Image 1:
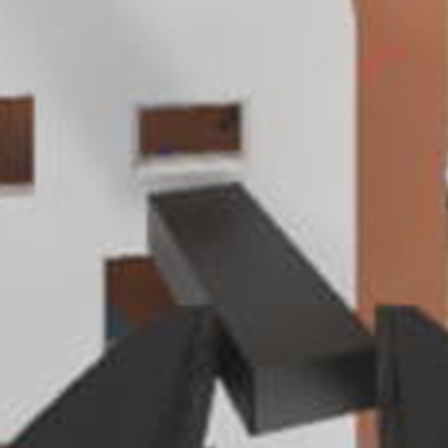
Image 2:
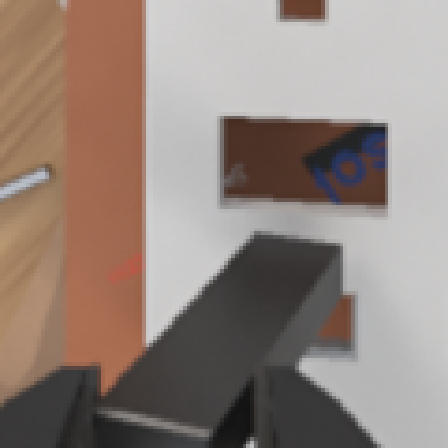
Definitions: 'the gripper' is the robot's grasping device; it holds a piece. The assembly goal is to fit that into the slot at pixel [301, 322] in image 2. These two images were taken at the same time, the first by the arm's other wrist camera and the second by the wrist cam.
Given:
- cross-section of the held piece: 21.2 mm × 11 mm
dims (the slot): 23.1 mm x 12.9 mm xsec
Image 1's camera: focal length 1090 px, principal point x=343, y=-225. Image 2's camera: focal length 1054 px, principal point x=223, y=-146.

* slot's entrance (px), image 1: x=191, y=136
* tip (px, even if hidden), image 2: x=300, y=260
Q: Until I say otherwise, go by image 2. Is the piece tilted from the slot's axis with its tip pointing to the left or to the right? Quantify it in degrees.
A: 11° right
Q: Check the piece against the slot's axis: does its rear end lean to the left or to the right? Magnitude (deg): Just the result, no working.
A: 11° left
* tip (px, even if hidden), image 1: x=192, y=211
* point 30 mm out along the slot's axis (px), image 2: x=286, y=388
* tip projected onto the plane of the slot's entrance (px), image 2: x=301, y=255
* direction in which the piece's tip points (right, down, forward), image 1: [-0.37, 0.03, 0.93]
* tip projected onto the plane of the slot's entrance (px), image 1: x=192, y=206
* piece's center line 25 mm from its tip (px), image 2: x=263, y=307
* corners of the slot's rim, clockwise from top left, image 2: x=252, y=291, x=351, y=298, x=351, y=354, x=252, y=345
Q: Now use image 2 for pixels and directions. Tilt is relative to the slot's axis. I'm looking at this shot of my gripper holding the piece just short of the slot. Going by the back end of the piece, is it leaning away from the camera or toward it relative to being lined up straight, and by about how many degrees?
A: Away from the camera, 4°
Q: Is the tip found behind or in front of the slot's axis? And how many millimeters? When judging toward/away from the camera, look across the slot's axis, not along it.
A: 15.2 mm in front
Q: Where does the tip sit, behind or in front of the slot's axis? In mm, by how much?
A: 15.2 mm in front
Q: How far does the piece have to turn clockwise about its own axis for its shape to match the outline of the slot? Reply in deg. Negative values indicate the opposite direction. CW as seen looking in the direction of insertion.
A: 0
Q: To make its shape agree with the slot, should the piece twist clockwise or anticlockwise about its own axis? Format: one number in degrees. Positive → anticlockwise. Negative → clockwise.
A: 0
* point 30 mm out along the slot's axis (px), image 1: x=197, y=183
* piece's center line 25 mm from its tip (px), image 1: x=222, y=254
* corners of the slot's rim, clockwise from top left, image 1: x=139, y=110, x=243, y=104, x=243, y=161, x=139, y=168
